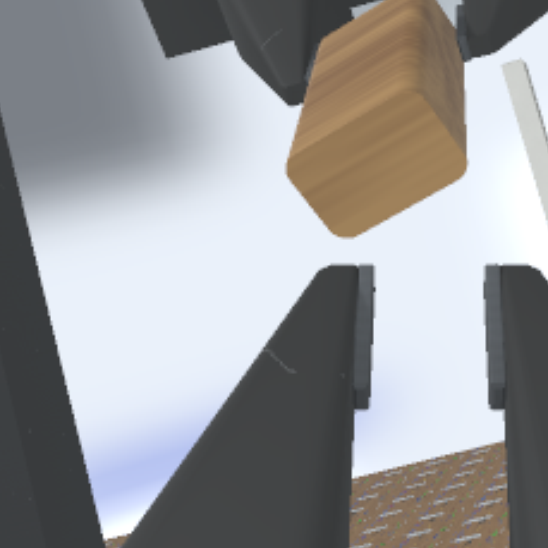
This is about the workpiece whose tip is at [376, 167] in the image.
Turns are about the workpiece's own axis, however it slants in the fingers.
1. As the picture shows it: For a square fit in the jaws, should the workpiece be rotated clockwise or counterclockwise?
Clockwise
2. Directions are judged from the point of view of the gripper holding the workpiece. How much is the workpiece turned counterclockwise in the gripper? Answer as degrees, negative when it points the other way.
-17
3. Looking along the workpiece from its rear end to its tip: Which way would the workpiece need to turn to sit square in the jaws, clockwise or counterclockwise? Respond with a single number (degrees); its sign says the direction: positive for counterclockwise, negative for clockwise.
17
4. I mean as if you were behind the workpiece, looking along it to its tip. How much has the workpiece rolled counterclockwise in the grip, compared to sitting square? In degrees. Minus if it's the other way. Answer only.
-17
